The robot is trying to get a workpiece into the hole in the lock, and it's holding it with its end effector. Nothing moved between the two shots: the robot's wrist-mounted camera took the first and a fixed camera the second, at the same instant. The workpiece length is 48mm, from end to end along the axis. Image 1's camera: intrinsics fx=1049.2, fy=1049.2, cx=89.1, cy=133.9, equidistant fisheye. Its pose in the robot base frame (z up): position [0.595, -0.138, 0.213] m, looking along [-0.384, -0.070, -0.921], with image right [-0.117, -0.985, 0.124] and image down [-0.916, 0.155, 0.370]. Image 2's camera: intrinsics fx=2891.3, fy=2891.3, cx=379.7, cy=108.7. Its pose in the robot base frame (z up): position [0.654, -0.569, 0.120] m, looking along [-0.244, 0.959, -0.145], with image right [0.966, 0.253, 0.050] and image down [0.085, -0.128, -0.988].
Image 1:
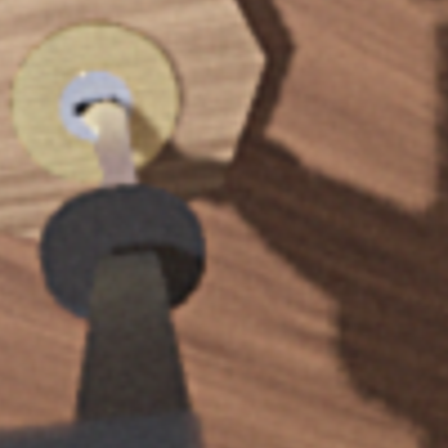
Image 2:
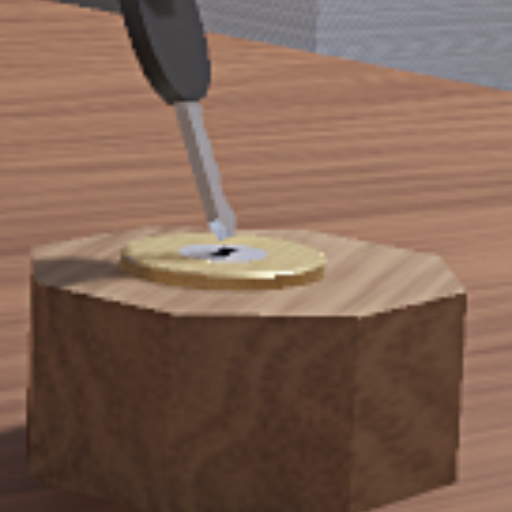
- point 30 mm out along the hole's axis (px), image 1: (120, 171)

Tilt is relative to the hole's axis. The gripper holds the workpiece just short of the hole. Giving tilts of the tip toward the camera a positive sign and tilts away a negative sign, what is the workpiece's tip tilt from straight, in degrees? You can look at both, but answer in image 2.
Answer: +11°

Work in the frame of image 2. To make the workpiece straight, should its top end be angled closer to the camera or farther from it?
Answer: It should be angled closer to the camera.
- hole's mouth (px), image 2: (223, 252)
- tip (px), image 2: (227, 238)
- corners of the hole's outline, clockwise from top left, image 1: (73, 103), (117, 96), (118, 109), (74, 116)
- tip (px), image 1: (103, 105)
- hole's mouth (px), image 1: (95, 106)
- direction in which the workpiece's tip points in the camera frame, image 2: [0.28, 0.96, -0.03]
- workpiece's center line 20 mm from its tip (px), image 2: (190, 112)
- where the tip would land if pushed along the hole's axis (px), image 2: (226, 254)
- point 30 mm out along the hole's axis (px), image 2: (231, 59)
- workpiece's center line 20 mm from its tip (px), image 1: (113, 184)

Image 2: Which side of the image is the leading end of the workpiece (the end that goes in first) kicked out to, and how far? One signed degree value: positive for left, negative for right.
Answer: -19°
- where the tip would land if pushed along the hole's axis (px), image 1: (101, 101)

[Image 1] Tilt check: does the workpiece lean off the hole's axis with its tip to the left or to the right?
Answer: right

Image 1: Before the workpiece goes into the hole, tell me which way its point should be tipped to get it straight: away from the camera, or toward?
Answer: Away
